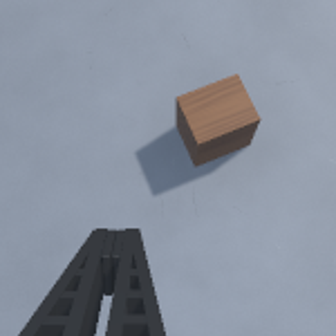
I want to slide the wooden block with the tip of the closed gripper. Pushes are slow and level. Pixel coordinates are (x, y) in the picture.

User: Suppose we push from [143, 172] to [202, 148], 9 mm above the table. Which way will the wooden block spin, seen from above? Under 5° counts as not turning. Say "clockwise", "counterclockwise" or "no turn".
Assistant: counterclockwise
